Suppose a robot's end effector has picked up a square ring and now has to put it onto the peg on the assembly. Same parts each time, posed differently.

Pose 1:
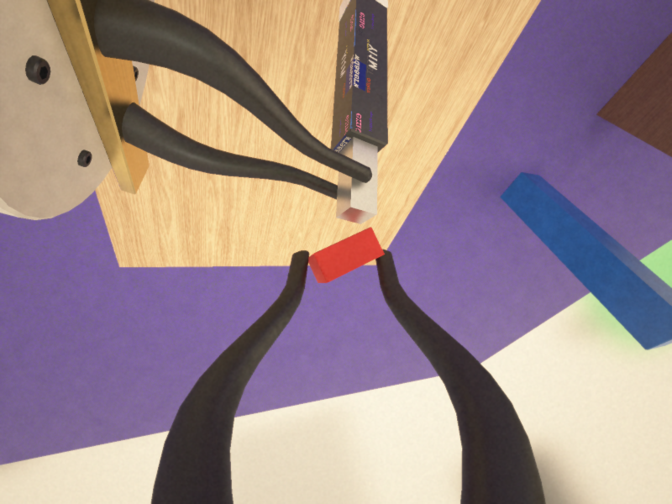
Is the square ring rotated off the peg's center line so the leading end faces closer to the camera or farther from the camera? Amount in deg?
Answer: Closer, 18°
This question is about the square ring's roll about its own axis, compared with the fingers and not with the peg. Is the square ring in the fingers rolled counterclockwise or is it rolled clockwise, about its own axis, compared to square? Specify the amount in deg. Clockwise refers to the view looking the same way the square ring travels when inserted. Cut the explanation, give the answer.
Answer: Clockwise, 14°
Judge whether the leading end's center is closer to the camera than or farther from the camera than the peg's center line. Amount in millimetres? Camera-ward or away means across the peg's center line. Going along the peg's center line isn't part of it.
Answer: Farther, 2.8 mm
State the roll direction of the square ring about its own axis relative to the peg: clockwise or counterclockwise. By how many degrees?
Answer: Counterclockwise, 18°

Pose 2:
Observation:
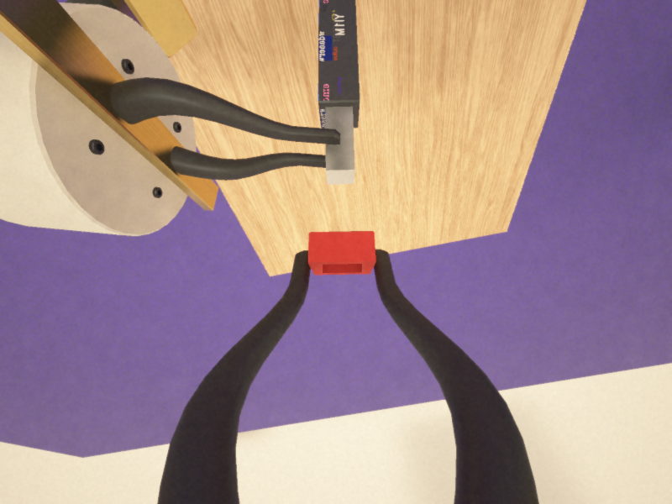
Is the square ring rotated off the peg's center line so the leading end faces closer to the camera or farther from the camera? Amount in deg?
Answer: 0°
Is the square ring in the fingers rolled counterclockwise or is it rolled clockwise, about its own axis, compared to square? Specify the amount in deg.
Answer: 0°
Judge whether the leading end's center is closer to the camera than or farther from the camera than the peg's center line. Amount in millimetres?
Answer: 0.0 mm
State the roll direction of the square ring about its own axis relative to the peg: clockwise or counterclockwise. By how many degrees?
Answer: 0°

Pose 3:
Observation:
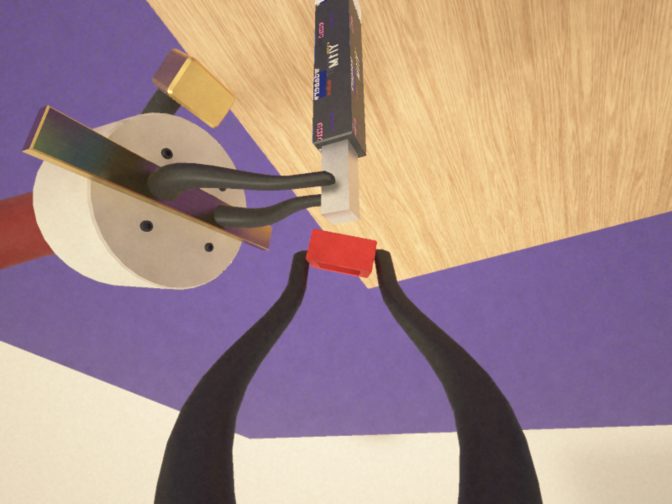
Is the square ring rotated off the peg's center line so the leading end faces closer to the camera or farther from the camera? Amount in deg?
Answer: Closer, 6°
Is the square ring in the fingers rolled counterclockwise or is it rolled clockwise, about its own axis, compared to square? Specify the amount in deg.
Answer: Counterclockwise, 1°
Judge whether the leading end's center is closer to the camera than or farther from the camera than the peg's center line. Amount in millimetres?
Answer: Farther, 1.8 mm
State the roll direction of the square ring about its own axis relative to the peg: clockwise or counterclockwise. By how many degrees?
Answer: Clockwise, 23°

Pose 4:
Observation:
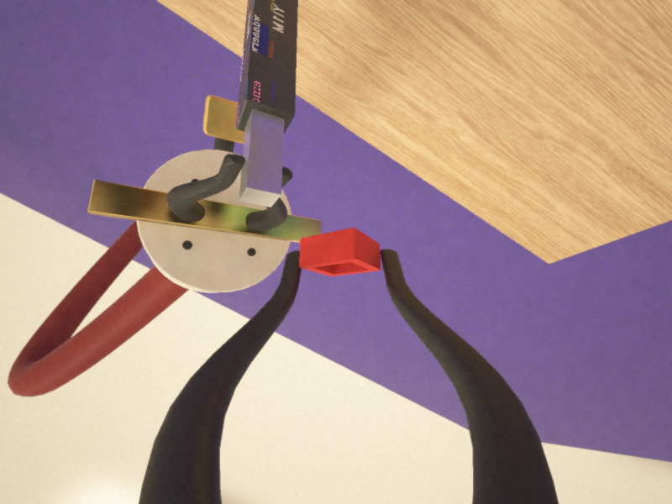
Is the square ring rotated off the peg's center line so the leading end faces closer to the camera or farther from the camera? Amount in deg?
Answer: 0°
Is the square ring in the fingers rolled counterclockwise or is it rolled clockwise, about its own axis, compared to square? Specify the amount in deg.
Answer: Counterclockwise, 28°
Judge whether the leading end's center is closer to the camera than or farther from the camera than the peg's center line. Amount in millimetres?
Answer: Farther, 12.1 mm
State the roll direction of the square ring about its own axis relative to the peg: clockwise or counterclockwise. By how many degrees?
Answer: Clockwise, 31°

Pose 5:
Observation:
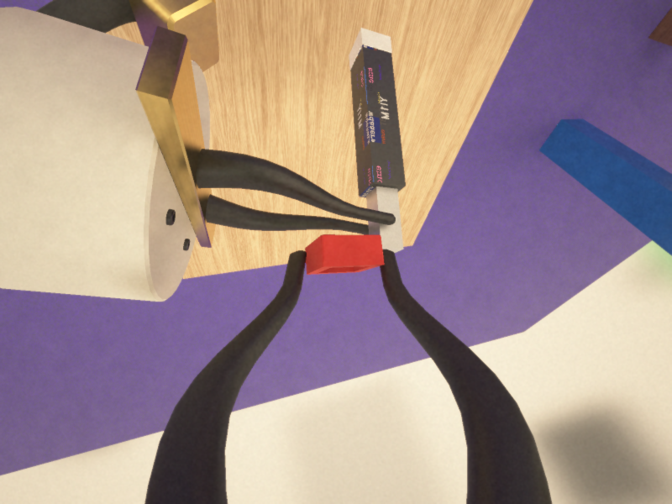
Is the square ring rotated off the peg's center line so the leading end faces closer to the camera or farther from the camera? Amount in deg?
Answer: Closer, 3°
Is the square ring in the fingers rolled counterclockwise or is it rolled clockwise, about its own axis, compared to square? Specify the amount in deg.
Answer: Clockwise, 21°
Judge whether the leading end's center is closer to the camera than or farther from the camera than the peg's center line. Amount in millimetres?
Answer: Closer, 27.1 mm
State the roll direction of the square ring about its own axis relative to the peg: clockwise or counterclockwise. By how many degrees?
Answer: Clockwise, 1°

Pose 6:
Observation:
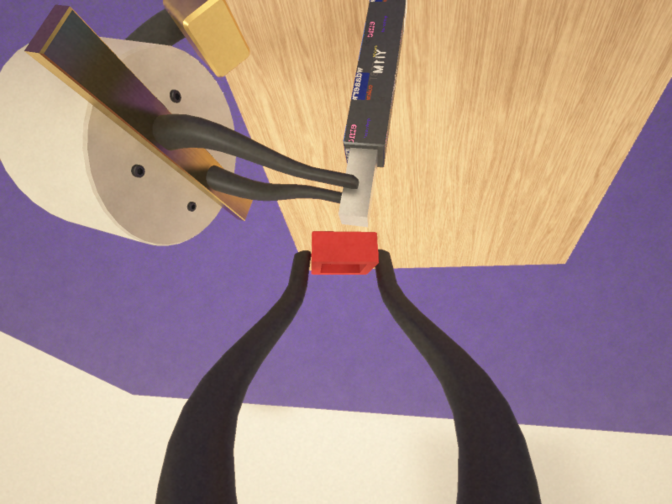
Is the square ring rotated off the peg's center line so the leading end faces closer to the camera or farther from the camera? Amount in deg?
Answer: Farther, 2°
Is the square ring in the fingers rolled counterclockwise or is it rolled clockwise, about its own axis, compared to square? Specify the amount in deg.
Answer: Clockwise, 6°
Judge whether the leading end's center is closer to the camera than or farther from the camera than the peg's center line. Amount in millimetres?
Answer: Closer, 4.5 mm
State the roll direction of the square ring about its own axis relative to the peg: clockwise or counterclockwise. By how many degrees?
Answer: Clockwise, 12°

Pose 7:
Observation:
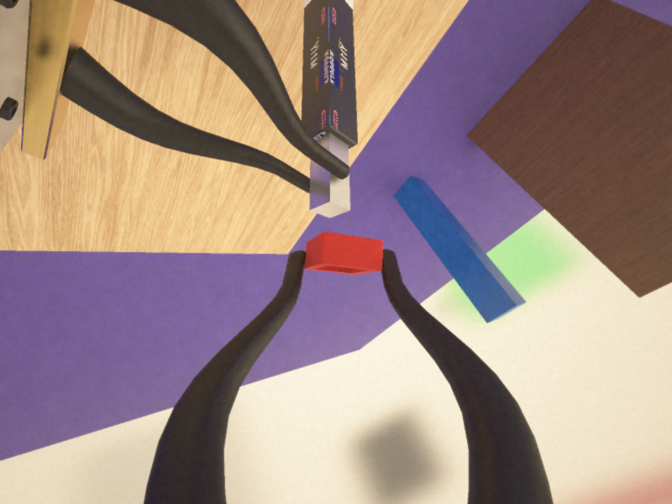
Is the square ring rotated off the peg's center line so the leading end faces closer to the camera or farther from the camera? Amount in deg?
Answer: Closer, 5°
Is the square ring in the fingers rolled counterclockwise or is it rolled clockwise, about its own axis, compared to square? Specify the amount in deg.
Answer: Clockwise, 22°
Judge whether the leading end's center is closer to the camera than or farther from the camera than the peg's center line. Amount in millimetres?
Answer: Closer, 0.4 mm
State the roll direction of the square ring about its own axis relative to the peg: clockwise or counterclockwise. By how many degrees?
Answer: Counterclockwise, 26°

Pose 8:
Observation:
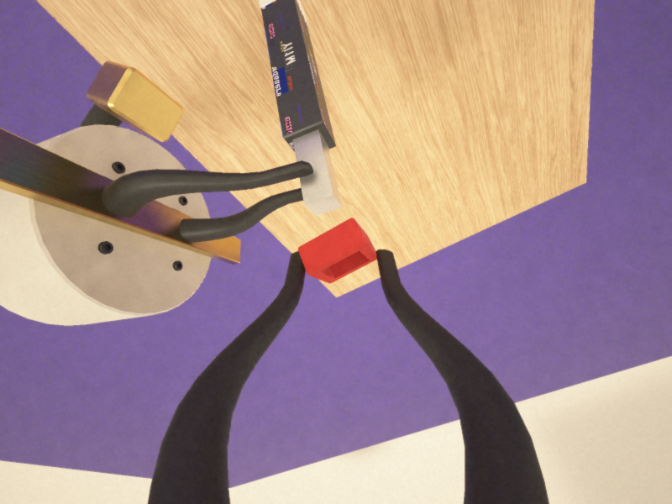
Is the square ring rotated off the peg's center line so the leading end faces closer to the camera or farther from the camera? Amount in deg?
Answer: Farther, 3°
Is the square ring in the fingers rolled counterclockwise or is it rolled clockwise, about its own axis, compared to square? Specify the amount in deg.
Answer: Counterclockwise, 20°
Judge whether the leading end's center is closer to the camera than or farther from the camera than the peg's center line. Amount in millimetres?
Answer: Farther, 5.0 mm
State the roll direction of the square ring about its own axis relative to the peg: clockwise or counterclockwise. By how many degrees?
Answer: Counterclockwise, 1°
